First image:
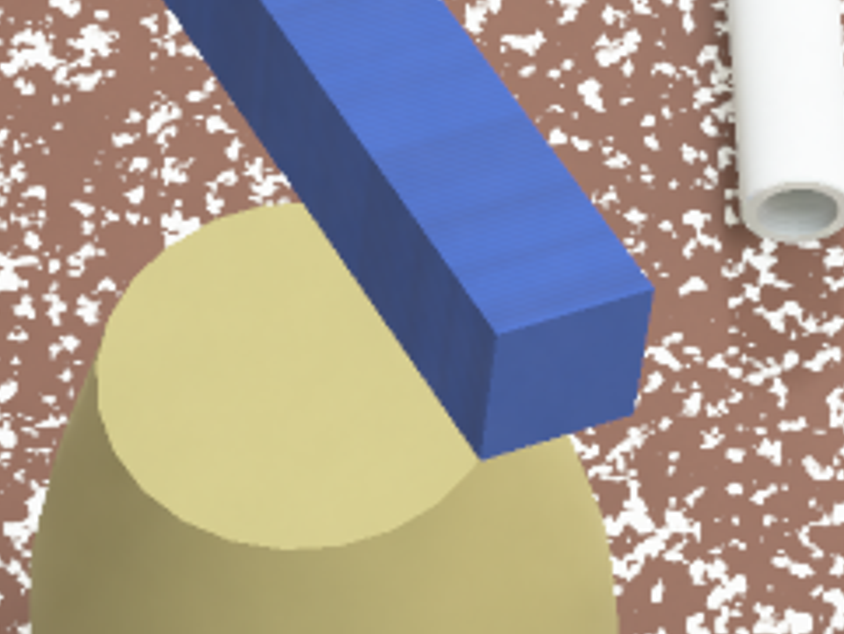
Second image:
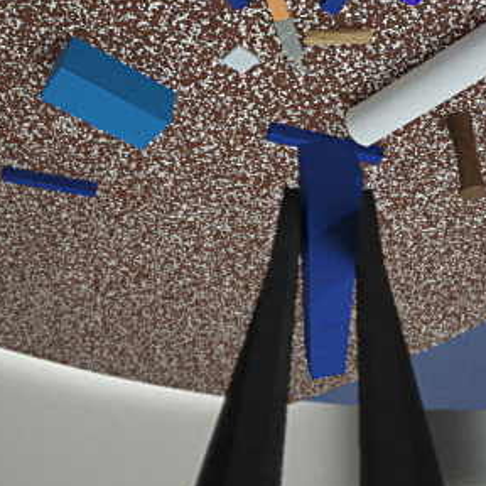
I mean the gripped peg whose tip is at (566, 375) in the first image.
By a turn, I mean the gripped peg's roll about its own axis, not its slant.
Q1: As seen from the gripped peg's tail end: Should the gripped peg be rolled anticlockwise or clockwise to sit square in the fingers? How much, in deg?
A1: Clockwise, 14 deg
